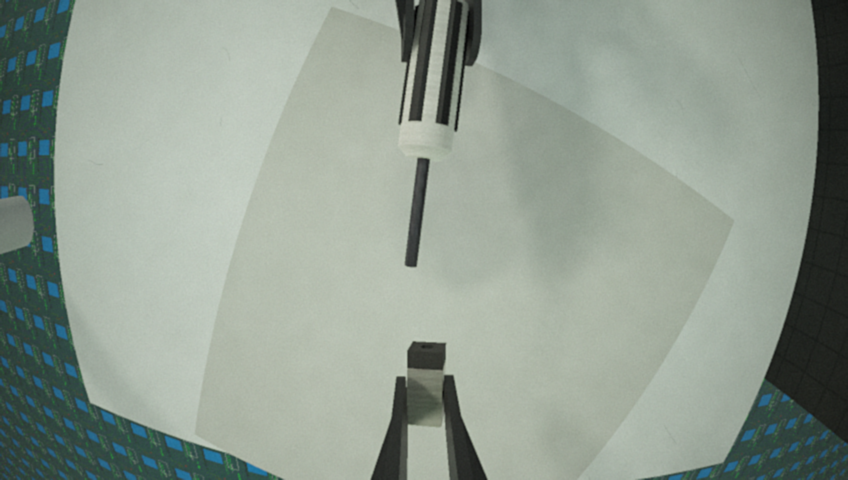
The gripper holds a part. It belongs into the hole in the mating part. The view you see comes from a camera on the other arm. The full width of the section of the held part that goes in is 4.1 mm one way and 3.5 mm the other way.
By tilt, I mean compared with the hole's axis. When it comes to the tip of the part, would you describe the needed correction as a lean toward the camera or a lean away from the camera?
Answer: Toward
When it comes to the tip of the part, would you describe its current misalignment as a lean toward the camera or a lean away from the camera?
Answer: Away
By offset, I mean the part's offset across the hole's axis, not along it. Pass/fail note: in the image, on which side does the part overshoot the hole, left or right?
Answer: Left
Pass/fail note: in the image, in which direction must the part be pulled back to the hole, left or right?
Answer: Right
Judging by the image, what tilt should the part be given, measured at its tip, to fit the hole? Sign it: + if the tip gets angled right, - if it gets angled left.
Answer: 7°
